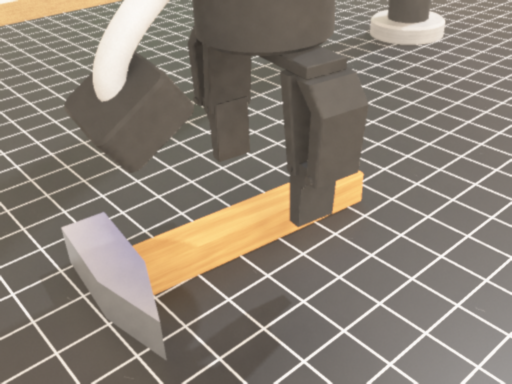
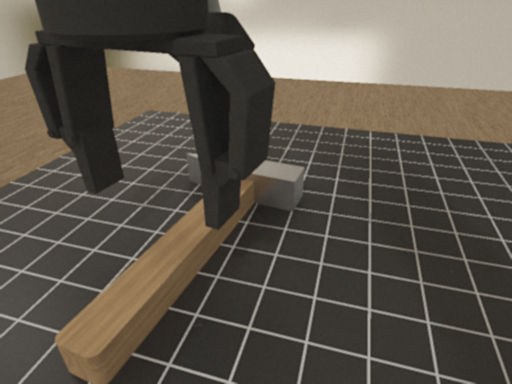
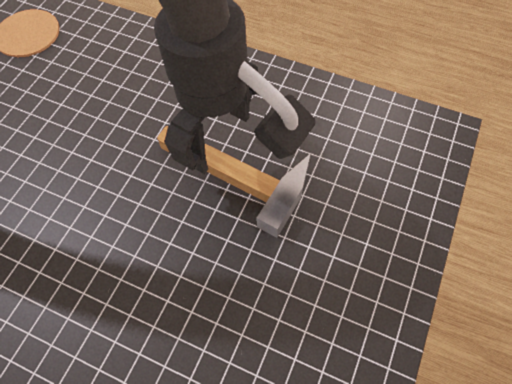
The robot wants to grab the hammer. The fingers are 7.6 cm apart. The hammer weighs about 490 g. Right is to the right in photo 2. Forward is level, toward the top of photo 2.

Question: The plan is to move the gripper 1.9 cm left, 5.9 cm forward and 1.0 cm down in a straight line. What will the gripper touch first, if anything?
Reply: Nothing
